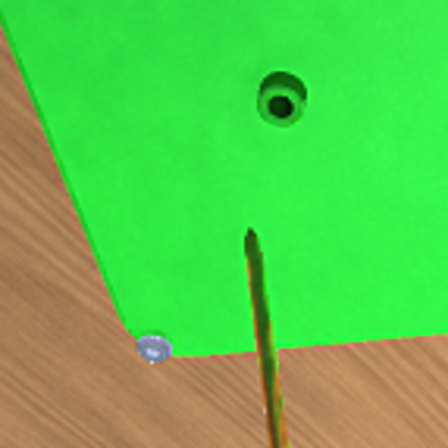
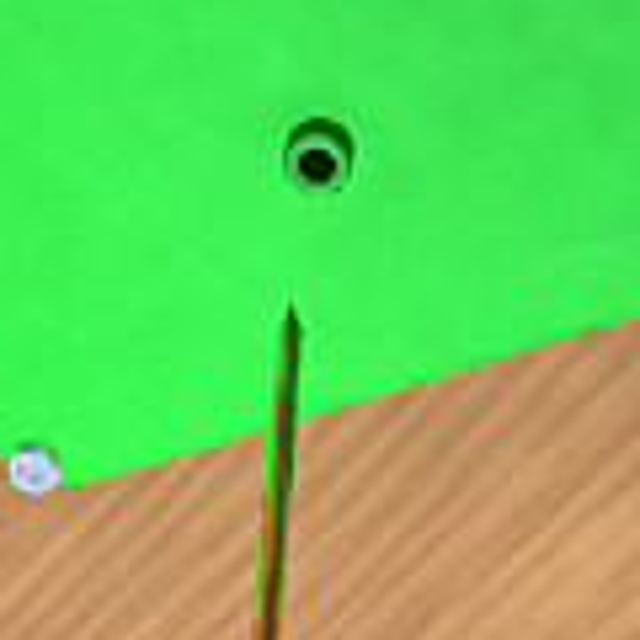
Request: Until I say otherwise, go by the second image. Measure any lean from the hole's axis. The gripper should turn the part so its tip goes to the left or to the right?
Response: So the tip goes to the right.

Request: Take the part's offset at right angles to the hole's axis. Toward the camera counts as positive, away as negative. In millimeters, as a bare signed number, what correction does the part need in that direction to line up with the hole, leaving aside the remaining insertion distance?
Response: -1

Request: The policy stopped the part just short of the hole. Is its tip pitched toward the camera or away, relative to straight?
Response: Its tip is pitched toward the camera.
